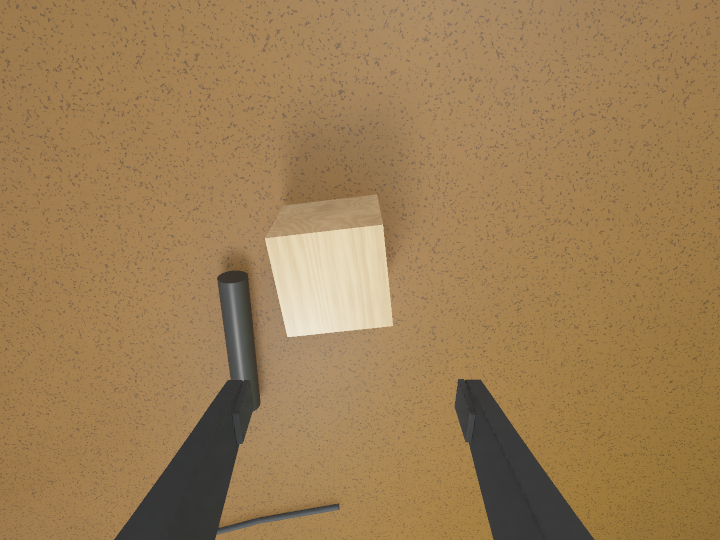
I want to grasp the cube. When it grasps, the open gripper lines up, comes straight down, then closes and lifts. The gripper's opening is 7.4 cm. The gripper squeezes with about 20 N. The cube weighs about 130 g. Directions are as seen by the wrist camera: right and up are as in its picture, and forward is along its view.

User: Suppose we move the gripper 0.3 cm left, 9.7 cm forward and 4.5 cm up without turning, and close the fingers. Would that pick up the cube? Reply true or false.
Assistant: false

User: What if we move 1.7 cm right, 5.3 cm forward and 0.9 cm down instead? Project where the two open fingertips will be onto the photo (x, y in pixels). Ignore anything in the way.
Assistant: [316, 378] and [466, 378]

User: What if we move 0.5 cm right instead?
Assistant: [267, 393] and [470, 392]

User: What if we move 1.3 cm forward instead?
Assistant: [261, 383] and [448, 382]

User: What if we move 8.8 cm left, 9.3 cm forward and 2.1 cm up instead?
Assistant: [144, 310] and [270, 310]
